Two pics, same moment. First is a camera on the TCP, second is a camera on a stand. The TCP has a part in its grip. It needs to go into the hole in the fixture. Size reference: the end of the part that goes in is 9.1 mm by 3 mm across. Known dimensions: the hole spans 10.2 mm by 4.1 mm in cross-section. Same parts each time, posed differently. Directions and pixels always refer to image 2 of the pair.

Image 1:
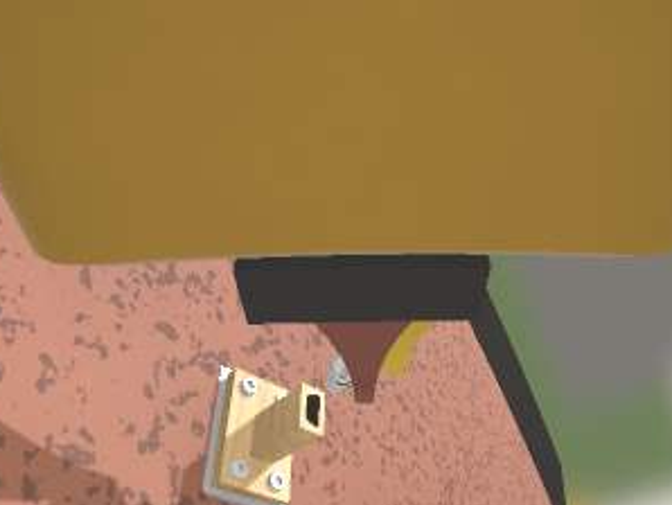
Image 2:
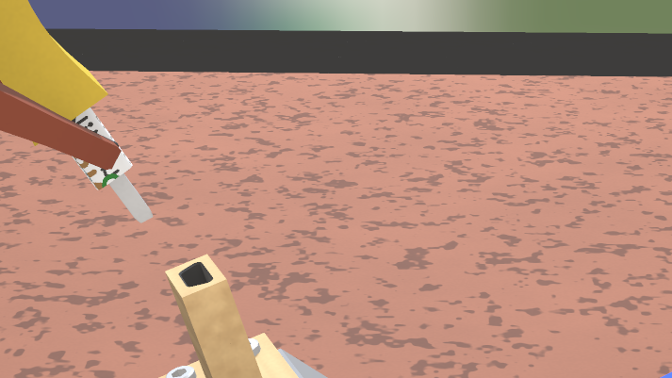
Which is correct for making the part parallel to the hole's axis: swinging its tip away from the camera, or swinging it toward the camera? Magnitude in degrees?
toward, 2 degrees
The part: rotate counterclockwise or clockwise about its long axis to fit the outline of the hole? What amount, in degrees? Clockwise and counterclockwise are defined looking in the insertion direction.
0 degrees
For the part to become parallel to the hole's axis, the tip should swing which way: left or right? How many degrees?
left, 15 degrees
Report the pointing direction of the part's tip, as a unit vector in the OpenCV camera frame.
[0.50, 0.74, 0.45]

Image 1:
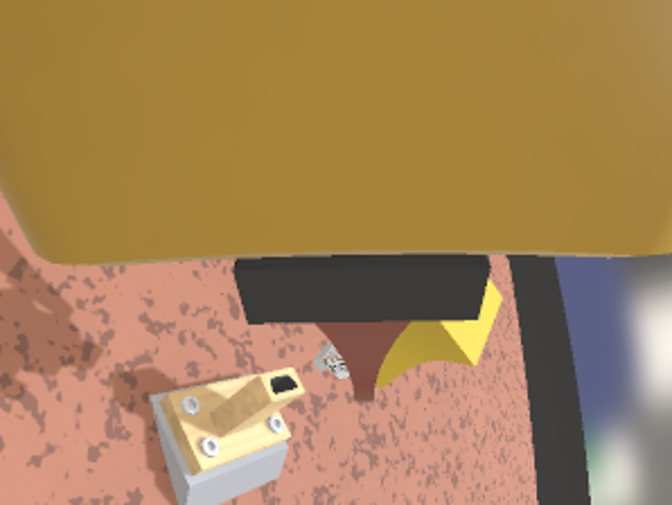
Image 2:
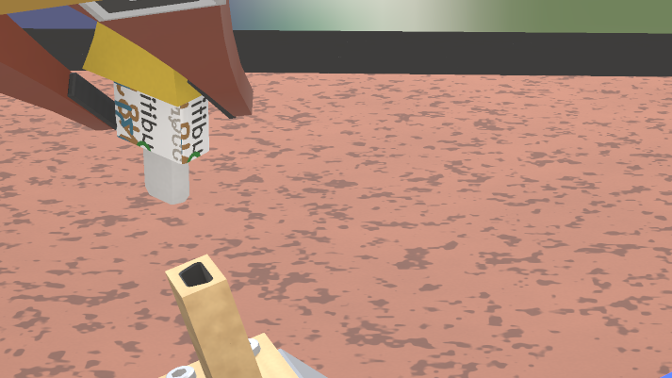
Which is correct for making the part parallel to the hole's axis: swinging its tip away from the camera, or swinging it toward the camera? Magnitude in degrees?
toward, 13 degrees
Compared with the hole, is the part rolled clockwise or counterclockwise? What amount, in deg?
counterclockwise, 32 degrees
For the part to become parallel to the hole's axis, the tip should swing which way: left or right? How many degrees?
right, 15 degrees
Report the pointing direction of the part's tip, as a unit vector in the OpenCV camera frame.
[-0.04, 0.83, 0.56]

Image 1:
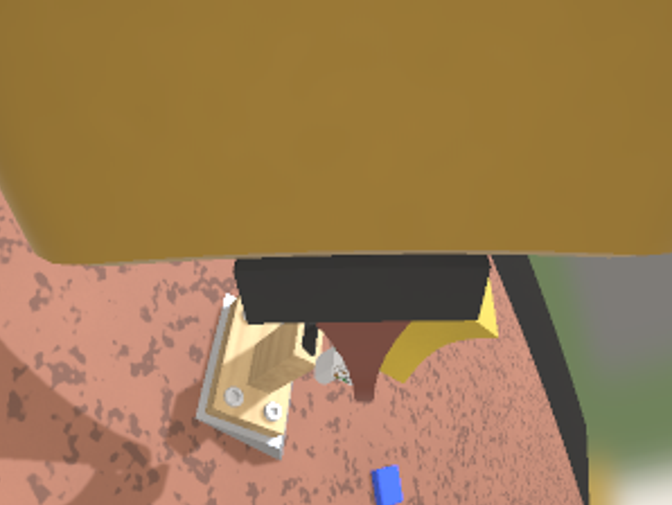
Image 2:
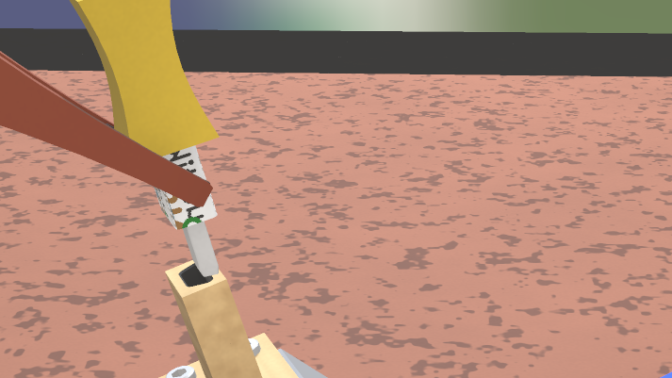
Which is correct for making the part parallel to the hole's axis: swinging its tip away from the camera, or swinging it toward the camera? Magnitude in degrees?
away, 4 degrees
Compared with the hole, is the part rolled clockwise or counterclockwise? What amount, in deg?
clockwise, 1 degree
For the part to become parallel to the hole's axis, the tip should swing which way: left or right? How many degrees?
right, 2 degrees
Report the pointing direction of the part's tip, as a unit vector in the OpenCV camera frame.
[0.26, 0.90, 0.35]

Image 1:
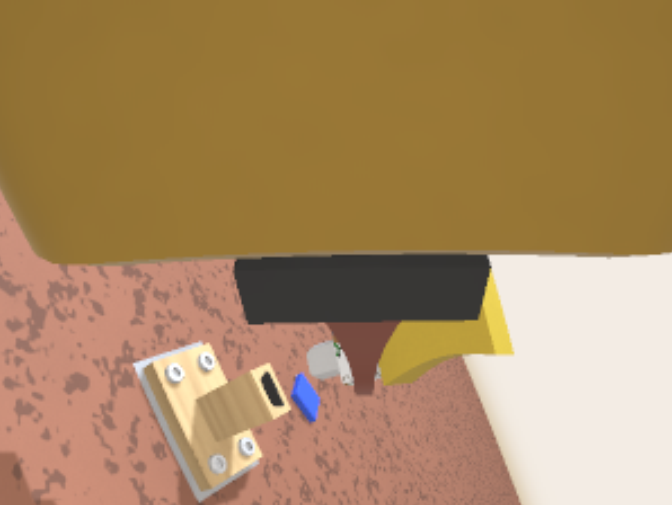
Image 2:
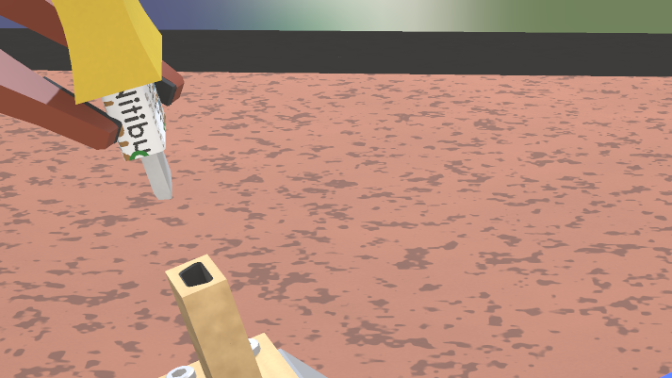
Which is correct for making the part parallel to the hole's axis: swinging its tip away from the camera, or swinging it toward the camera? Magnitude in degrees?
toward, 6 degrees
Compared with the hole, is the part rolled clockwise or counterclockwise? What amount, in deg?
clockwise, 15 degrees
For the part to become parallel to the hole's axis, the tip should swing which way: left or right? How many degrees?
right, 1 degree
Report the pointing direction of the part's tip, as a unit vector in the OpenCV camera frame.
[0.24, 0.83, 0.50]
